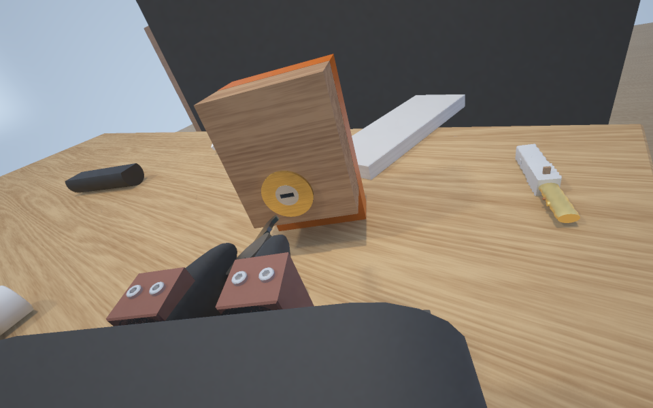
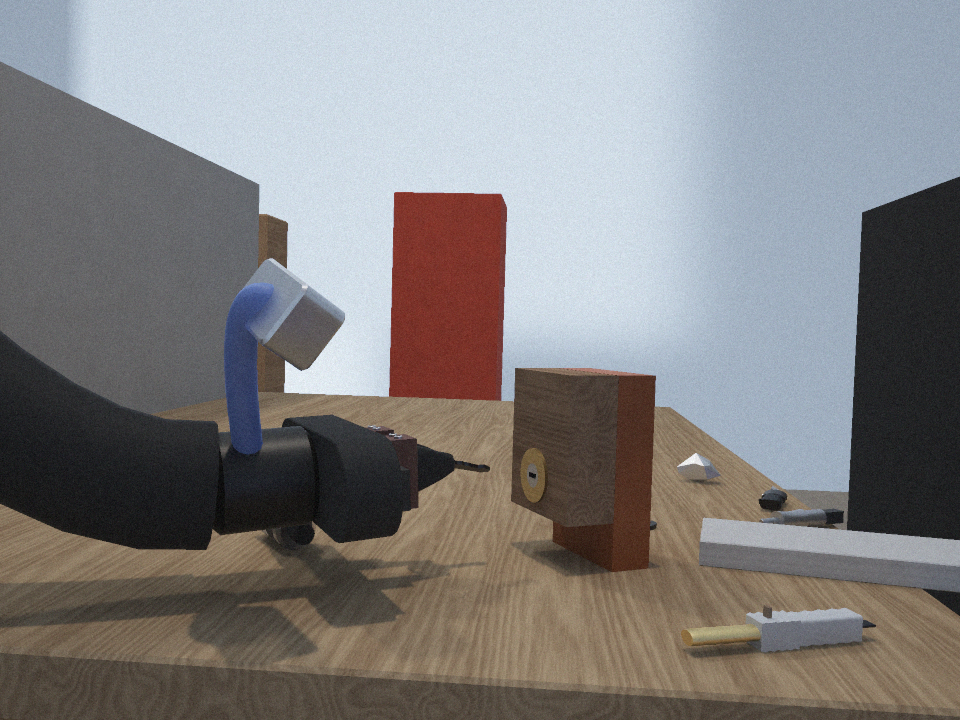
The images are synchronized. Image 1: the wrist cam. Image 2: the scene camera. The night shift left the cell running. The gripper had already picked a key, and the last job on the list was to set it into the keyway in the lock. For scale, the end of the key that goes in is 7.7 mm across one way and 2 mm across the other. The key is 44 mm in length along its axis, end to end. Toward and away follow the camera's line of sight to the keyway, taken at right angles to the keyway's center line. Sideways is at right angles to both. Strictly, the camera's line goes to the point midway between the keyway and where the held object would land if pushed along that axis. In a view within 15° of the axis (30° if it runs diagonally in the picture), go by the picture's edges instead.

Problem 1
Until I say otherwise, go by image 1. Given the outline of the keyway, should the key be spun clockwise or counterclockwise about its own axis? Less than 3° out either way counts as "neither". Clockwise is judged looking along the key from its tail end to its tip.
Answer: Clockwise

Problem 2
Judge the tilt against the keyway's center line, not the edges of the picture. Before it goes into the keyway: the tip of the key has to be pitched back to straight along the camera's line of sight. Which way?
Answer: Toward the lens

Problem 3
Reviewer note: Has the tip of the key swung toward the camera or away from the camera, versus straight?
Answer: The tip has swung 10° away from the camera.

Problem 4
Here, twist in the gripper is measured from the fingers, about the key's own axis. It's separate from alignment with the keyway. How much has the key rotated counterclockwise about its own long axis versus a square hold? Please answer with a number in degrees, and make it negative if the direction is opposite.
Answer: 27

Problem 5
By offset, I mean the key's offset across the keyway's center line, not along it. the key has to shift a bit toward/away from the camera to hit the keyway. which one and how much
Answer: away, 5.1 mm

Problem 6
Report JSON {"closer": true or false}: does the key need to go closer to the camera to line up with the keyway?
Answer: {"closer": false}

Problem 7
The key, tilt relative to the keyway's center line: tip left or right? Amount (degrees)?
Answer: Right, 5°

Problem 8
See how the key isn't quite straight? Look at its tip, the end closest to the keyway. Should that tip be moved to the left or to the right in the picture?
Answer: Left

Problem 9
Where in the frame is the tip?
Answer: (275, 217)

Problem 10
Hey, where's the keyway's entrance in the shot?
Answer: (287, 195)

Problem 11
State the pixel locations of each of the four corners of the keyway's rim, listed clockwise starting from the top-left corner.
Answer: (279, 194), (293, 192), (294, 196), (281, 198)

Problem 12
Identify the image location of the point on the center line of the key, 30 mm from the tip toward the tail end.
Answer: (253, 250)

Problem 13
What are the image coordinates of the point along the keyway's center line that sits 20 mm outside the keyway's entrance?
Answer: (278, 216)

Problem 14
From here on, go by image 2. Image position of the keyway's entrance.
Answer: (532, 475)

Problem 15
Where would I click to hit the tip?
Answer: (488, 469)

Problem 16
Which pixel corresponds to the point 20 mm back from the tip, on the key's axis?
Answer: (456, 464)

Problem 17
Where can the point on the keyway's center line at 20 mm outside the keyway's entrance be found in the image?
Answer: (500, 476)

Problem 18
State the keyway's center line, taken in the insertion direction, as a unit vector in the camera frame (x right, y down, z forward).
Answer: [0.92, 0.01, 0.40]

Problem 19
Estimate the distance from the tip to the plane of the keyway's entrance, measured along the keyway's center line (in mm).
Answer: 28.1 mm

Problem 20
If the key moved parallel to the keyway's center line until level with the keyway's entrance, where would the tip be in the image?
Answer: (534, 467)

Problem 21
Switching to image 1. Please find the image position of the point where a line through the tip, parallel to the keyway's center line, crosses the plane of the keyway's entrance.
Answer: (287, 187)

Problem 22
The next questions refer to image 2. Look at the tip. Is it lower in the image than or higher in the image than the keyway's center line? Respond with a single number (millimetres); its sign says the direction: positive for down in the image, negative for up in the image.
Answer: -4.4

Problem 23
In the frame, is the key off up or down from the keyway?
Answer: up
